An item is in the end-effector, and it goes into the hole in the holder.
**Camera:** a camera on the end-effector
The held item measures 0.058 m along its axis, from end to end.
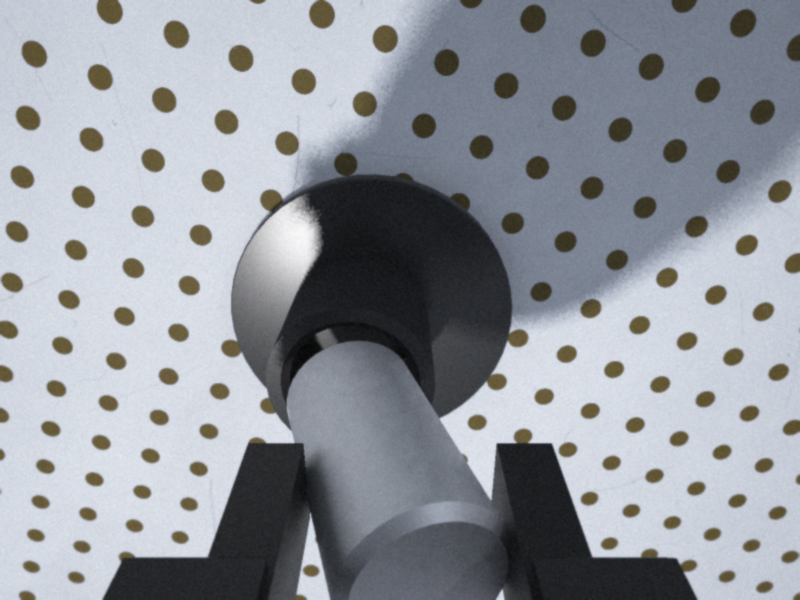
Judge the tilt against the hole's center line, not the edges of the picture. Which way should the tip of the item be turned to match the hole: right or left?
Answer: Right
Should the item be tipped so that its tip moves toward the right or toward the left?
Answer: Its tip should move toward the right.
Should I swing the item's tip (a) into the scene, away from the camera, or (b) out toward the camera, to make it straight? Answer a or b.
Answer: b
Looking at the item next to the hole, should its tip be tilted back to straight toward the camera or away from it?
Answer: Its tip should be tilted back toward the camera.
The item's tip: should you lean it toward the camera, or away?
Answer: toward
